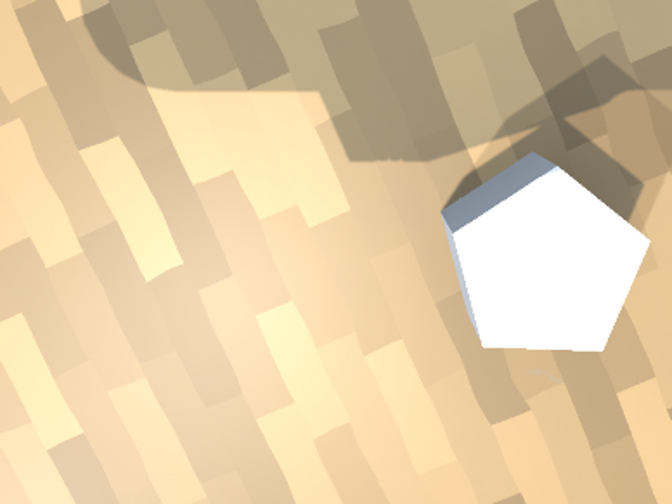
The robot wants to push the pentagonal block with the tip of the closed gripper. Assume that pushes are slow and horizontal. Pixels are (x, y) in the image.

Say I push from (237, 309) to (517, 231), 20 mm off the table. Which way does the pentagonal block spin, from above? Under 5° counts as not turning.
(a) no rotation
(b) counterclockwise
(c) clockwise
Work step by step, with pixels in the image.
In the image, it goes mostly right.
The center of mass is at (536, 255). Projected to the push's height, it's at (540, 259).
The push's line passes above the center of mass.
Pushing right, above the center of mass, turns it clockwise.
Answer: c
